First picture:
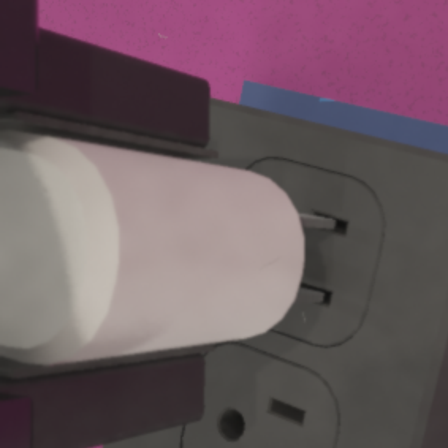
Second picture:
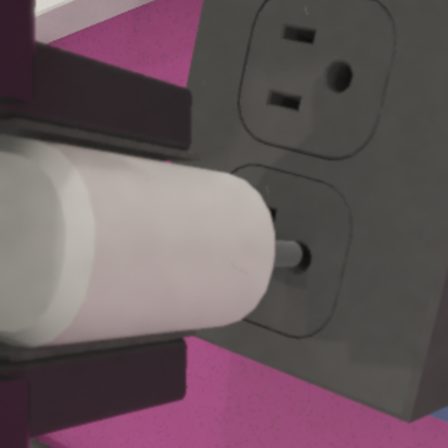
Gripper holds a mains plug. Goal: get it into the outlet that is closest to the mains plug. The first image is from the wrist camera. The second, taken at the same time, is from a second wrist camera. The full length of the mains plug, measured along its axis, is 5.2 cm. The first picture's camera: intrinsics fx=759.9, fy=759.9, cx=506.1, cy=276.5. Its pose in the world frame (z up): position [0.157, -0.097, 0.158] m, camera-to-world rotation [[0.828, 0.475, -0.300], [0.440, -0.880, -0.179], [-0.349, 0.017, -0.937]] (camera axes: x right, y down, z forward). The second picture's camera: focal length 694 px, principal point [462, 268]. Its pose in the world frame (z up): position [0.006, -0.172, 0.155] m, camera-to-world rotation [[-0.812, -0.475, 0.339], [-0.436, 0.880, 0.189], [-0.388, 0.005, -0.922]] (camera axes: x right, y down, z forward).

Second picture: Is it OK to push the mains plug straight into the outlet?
Not yet. Twist the mains plug 4° clockwise, as seen from its tail end. Then slide it straight in.
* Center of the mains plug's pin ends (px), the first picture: [290, 252]
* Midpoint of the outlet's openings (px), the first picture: [296, 251]
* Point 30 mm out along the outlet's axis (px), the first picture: [167, 247]
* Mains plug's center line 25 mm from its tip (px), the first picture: [184, 250]
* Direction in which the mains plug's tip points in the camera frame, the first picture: [0.35, -0.02, 0.94]
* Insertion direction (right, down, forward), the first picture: [0.35, -0.02, 0.94]
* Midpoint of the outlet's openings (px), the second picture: [273, 249]
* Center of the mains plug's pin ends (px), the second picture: [268, 248]
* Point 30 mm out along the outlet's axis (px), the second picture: [149, 245]
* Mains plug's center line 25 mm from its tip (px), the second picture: [166, 244]
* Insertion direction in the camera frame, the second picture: [0.39, -0.01, 0.92]
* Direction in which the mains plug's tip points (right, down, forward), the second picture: [0.39, -0.01, 0.92]
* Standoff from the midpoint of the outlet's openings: 2 mm
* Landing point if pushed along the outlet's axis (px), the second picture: [273, 248]
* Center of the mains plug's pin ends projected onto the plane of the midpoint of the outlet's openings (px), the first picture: [296, 252]
